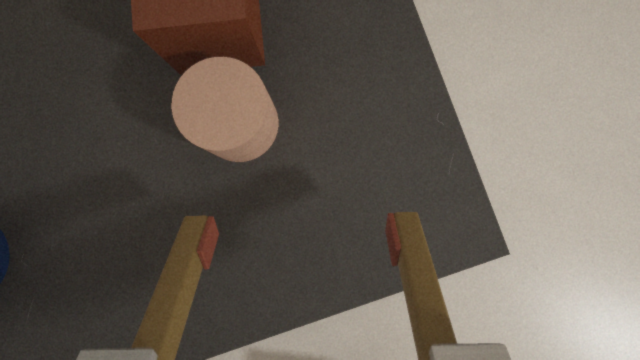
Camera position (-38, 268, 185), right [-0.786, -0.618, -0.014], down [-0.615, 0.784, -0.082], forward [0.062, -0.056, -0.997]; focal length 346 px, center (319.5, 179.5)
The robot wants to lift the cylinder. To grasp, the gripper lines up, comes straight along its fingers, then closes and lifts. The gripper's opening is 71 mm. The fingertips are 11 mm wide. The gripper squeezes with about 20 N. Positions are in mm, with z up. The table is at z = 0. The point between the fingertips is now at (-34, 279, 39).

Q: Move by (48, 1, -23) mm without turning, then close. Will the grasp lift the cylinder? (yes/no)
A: no
